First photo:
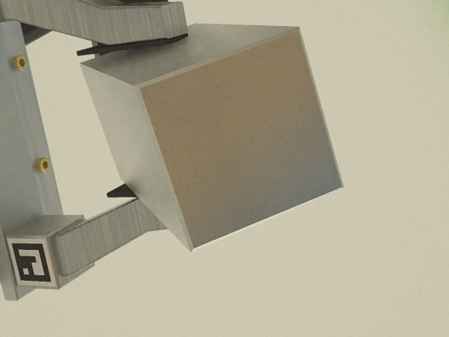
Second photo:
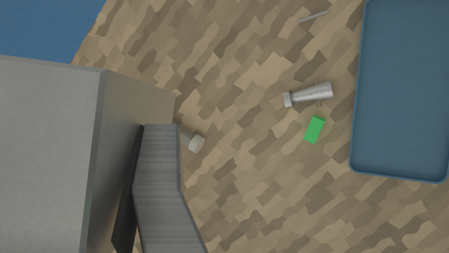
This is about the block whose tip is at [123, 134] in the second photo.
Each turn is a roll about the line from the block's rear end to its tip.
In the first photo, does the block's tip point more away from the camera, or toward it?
toward
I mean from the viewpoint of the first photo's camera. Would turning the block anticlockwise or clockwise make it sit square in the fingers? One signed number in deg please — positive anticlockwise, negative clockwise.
-8
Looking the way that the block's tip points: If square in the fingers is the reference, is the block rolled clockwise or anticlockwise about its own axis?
clockwise
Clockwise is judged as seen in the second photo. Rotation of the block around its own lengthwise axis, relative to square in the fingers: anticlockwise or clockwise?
clockwise
